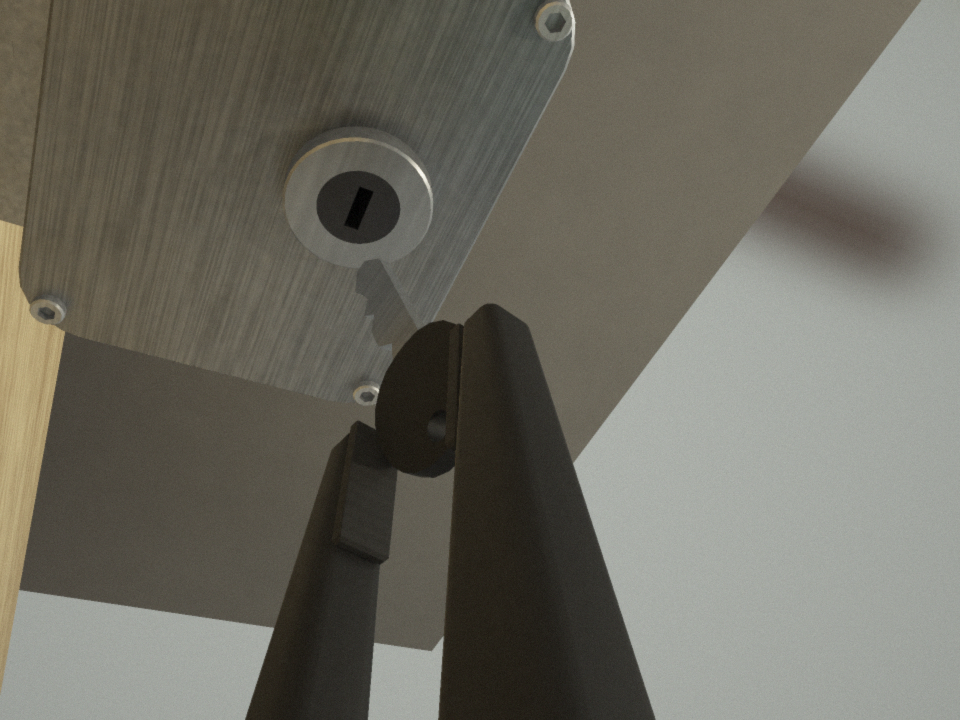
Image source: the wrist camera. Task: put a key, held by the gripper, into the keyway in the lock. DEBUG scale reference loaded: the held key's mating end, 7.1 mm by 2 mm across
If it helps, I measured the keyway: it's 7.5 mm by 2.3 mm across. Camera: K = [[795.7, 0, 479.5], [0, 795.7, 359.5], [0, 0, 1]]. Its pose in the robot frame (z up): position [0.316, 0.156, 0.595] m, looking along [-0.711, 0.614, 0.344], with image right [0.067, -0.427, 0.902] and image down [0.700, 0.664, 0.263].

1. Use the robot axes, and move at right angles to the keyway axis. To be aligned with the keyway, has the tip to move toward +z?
No
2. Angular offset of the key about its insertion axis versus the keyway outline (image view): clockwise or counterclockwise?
clockwise
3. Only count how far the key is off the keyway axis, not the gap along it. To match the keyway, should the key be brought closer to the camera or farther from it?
Closer
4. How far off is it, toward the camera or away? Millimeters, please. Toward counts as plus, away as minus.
-4 mm
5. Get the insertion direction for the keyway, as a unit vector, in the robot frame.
[-1.00, 0.06, 0.00]
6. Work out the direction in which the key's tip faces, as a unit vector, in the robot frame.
[-0.95, 0.18, -0.26]
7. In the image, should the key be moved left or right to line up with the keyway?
Left
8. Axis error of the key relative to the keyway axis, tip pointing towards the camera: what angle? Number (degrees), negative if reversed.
-2.2
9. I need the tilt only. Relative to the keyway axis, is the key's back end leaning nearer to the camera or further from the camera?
Nearer
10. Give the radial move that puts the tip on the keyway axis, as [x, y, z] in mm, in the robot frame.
[-0.2, -3.7, -2.7]
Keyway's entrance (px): (358, 208)
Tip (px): (366, 268)
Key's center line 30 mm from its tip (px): (431, 395)
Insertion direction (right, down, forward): [-0.09, -0.66, 0.75]
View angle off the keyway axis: 30.5 degrees
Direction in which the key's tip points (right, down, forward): [-0.37, -0.61, 0.70]
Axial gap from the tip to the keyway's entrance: 10 mm
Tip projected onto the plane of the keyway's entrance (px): (366, 232)
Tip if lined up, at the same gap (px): (357, 243)
